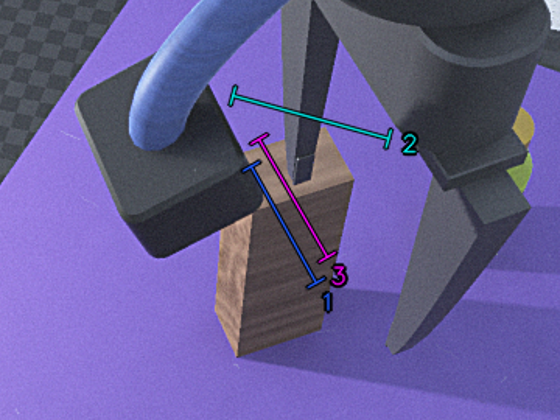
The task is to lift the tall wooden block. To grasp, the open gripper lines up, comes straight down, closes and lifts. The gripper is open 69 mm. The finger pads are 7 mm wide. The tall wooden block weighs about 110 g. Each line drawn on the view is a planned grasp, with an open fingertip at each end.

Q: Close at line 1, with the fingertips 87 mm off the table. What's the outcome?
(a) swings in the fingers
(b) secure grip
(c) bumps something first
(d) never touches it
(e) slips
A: b
